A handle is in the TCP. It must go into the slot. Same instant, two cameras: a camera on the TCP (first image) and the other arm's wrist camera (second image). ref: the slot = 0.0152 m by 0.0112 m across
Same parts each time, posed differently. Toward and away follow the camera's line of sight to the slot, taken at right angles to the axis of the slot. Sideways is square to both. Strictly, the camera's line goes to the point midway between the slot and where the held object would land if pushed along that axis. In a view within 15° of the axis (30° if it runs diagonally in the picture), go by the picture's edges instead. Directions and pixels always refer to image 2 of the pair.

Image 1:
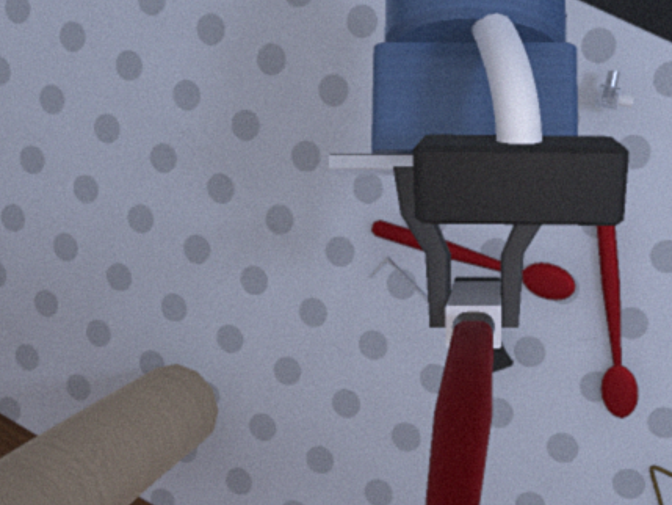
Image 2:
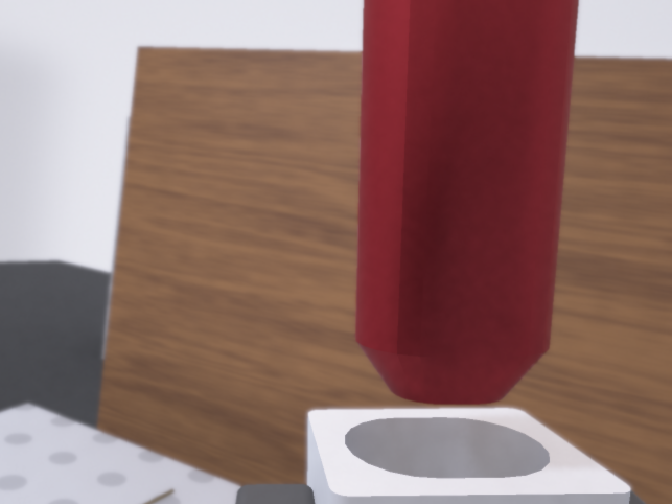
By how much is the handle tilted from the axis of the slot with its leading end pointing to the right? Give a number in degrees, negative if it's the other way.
0
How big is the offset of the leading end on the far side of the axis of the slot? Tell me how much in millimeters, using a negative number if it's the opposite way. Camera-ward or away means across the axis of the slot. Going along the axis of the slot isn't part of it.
0.0
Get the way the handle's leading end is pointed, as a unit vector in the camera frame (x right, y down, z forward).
[0.01, 0.99, 0.16]
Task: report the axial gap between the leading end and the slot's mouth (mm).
4.2 mm

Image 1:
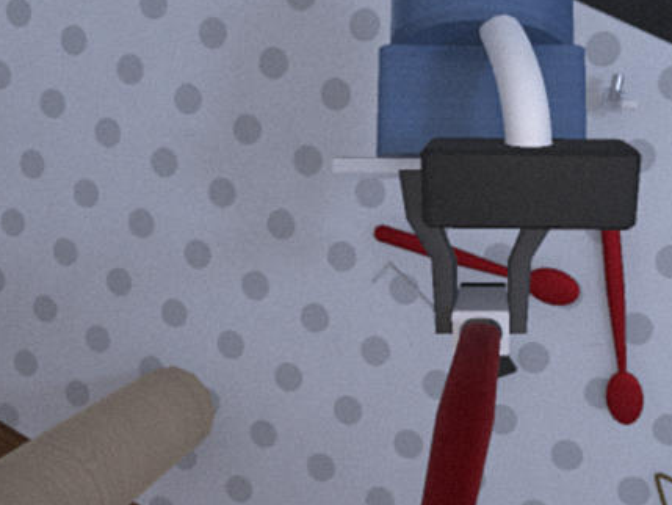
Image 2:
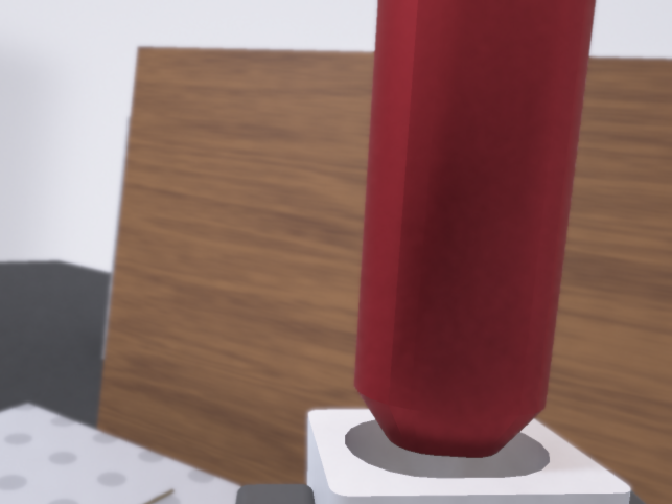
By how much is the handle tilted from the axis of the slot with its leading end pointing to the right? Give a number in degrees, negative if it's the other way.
-2
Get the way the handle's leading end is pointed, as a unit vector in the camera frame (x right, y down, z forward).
[-0.03, 0.99, 0.16]
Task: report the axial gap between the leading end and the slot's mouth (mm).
0.3 mm

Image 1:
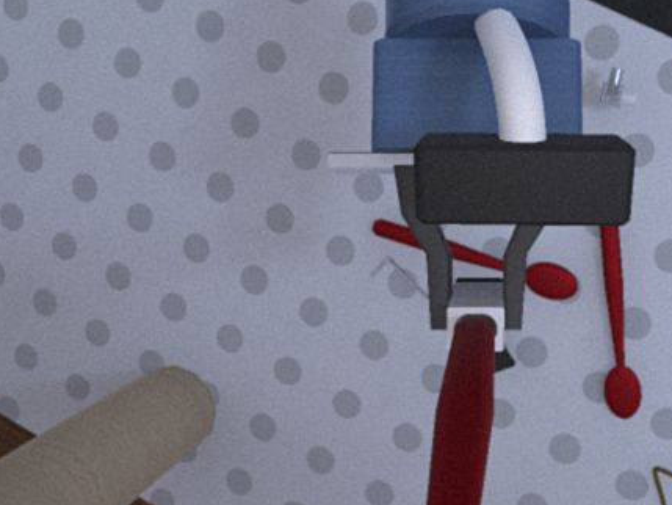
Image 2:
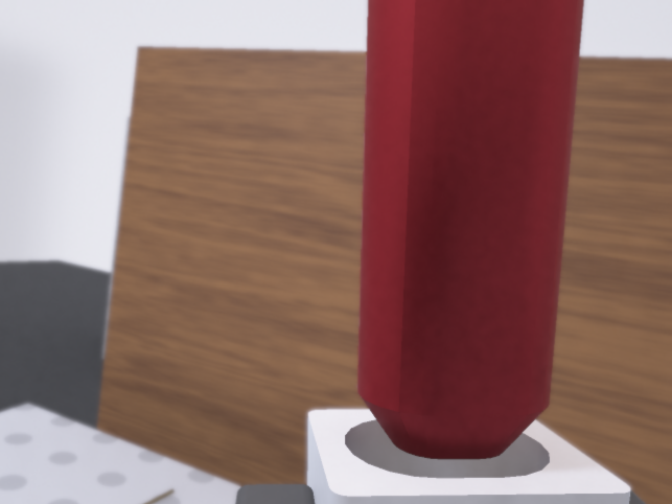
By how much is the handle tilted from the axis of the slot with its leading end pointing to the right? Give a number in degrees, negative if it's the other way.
0
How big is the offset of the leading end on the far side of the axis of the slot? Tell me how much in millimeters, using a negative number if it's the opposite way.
-0.1
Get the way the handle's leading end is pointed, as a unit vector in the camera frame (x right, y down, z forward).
[0.00, 0.99, 0.16]
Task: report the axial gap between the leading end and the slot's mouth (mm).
0.2 mm

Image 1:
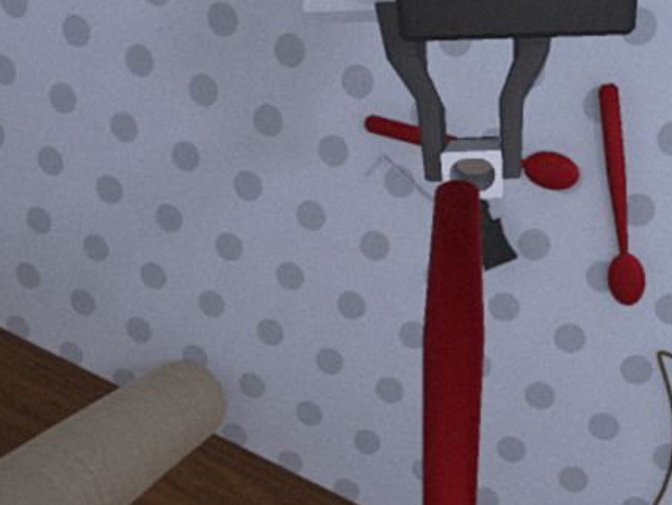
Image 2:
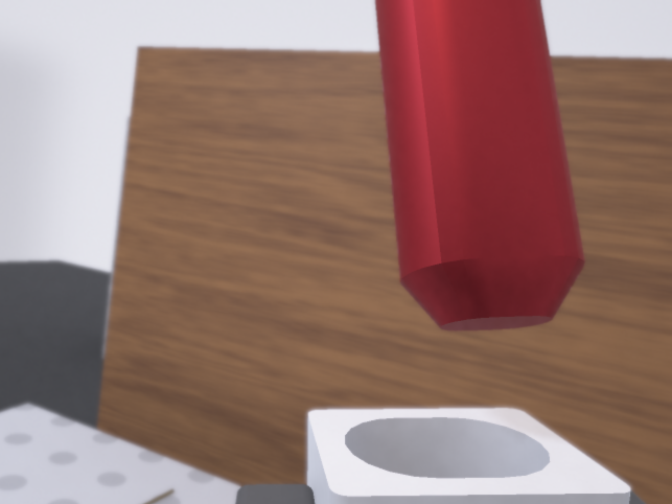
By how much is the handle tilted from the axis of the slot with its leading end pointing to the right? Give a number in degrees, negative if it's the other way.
9
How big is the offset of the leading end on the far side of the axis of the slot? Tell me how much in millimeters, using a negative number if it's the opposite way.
3.7
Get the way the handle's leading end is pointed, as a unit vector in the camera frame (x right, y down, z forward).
[0.03, 0.98, -0.22]
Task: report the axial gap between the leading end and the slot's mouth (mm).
9.0 mm

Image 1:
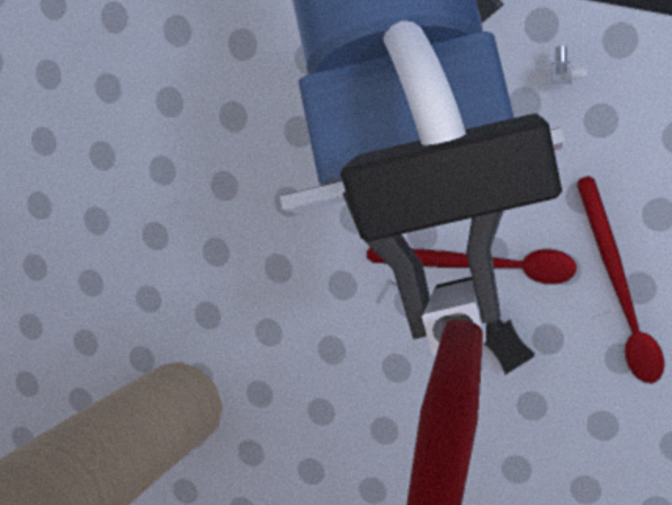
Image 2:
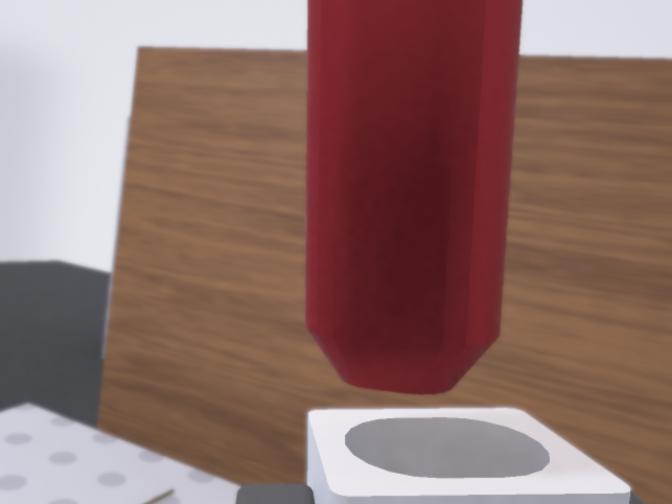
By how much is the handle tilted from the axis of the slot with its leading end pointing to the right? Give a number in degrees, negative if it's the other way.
0
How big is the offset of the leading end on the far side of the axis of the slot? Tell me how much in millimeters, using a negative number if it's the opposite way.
-1.5
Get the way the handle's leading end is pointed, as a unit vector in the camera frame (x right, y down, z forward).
[0.01, 0.99, 0.16]
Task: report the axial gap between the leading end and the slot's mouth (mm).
5.2 mm

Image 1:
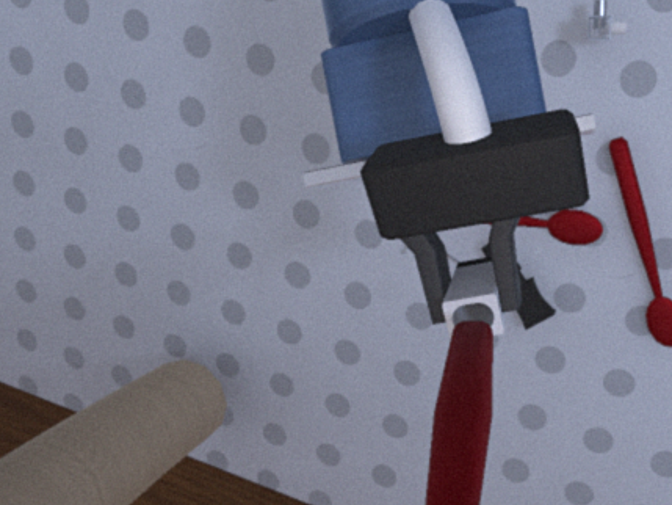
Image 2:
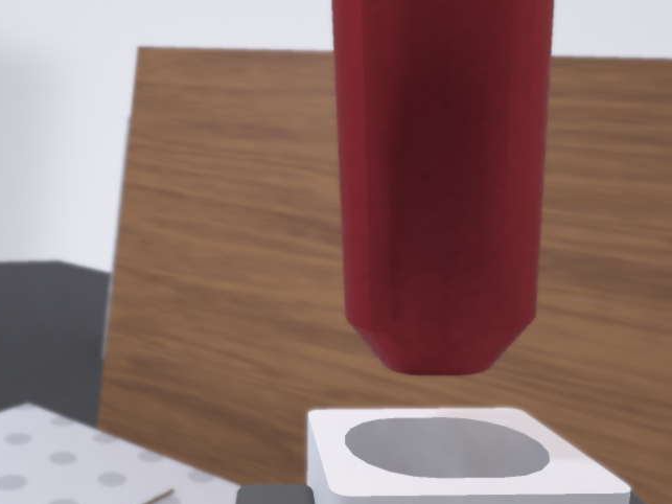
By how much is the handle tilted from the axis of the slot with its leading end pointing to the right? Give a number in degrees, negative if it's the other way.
2
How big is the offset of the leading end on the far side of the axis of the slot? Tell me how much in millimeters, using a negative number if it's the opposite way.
1.8
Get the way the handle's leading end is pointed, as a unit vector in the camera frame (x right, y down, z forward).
[0.09, 0.96, 0.27]
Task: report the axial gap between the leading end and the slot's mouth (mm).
6.1 mm
